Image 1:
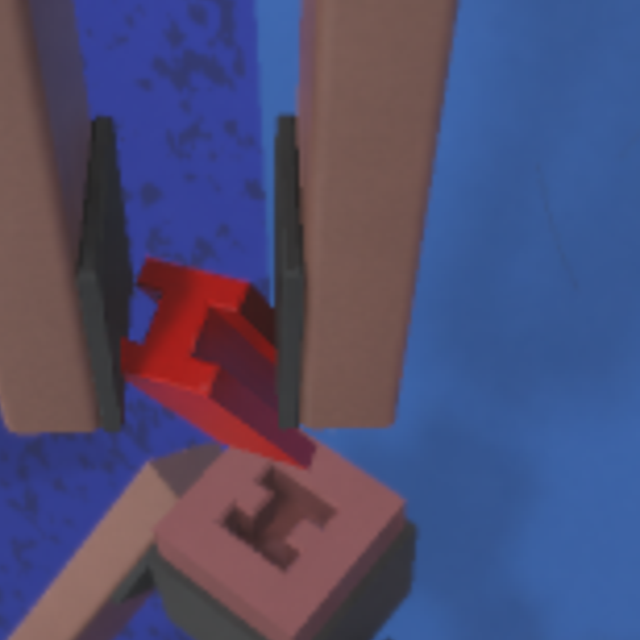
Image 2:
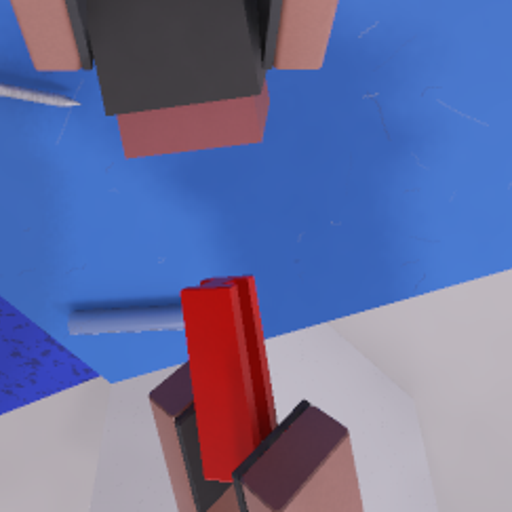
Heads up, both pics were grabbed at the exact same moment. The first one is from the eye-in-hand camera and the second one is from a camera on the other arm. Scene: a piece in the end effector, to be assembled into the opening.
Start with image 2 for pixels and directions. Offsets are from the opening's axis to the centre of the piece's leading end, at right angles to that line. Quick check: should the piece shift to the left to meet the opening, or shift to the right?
It should shift to the right.
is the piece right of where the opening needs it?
no
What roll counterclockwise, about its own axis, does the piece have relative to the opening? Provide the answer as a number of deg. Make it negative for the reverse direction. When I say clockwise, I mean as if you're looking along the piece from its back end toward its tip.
16
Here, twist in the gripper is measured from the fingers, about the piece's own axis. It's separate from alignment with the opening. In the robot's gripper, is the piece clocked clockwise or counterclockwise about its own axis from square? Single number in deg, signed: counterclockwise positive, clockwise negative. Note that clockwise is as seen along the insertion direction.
-22
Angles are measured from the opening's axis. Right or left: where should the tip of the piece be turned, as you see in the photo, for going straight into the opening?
left
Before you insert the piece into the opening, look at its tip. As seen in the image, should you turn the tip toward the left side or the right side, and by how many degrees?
The left side, 3 degrees
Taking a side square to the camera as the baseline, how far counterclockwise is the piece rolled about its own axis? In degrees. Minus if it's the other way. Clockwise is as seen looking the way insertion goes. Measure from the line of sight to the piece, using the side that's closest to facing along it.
29
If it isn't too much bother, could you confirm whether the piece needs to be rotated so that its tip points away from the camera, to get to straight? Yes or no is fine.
No
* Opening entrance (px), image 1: [278, 514]
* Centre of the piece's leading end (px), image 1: [281, 412]
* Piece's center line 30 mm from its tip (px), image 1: [189, 335]
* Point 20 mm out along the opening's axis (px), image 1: [270, 447]
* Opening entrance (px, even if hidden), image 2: [203, 127]
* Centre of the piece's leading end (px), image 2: [217, 281]
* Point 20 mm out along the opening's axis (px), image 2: [221, 220]
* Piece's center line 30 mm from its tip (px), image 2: [241, 446]
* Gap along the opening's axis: 33.1 mm
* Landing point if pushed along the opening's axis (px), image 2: [187, 130]
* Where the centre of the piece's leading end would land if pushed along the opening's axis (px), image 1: [293, 530]
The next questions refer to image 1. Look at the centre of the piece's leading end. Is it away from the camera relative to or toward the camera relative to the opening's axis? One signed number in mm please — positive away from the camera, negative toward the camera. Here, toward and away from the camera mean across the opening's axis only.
-2.7
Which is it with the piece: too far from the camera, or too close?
Too close to the camera, 2.7 mm.
